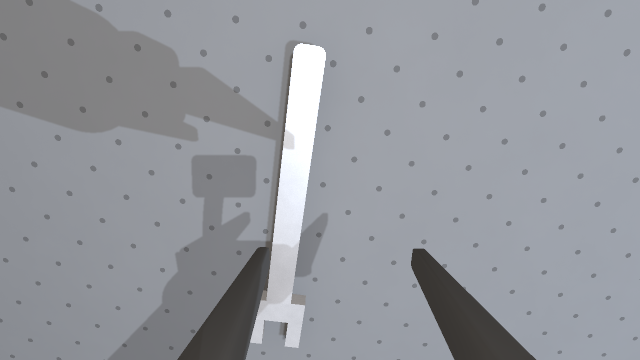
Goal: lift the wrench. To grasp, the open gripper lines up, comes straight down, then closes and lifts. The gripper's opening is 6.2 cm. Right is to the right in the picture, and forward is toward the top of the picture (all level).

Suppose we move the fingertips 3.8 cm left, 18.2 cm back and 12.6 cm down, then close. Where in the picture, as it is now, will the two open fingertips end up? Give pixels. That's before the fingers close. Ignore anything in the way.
[262, 338] and [321, 339]

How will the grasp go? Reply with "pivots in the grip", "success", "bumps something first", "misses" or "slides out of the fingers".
bumps something first

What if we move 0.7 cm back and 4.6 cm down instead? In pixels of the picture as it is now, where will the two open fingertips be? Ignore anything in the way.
[282, 222] and [386, 223]

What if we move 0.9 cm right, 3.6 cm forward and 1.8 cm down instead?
[292, 164] and [428, 166]

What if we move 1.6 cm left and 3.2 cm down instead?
[249, 222] and [363, 223]
